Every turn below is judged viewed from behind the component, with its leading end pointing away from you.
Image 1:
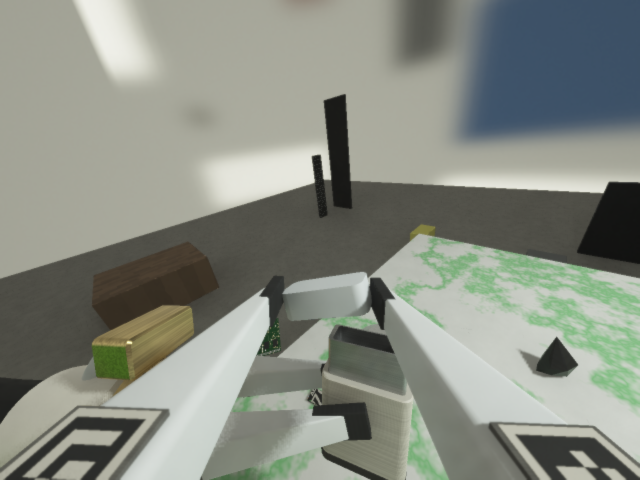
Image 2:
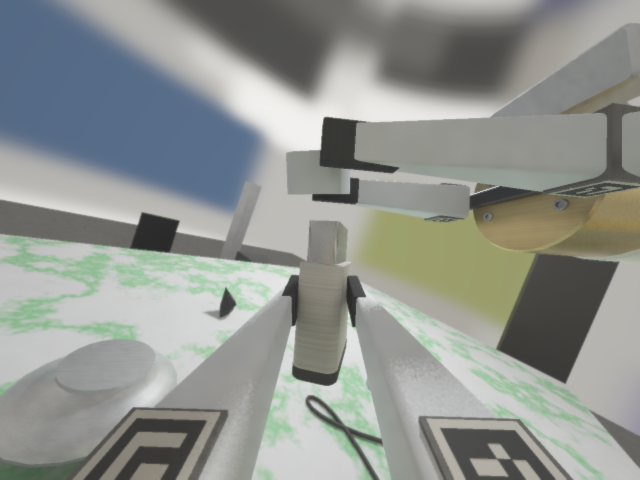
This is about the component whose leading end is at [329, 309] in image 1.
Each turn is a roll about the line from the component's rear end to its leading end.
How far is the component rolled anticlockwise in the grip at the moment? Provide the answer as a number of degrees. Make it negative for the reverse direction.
-19

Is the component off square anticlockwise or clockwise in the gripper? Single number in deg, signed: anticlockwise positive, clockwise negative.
-19
